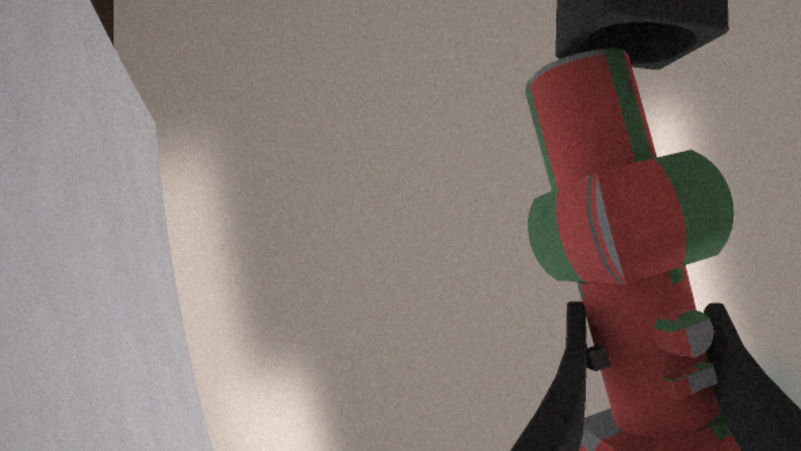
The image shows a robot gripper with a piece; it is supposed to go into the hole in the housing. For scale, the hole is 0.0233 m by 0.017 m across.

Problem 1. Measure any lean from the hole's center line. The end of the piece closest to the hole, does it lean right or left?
It leans left.
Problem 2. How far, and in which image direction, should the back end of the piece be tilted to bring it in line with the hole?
15.8° to the left
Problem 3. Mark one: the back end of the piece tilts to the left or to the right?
right
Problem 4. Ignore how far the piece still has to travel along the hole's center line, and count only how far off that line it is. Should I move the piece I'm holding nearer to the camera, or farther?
I should move it nearer.
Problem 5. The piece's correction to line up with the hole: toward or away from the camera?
Toward
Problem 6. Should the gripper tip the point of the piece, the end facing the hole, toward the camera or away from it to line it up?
Away from it
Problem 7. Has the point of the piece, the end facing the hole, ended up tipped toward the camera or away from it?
Toward the camera
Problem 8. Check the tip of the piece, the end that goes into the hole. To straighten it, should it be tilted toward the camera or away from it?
Away from it
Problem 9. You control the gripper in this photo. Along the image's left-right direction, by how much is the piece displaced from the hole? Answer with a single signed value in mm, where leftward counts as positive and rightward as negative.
+10.6 mm
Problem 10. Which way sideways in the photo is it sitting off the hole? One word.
left
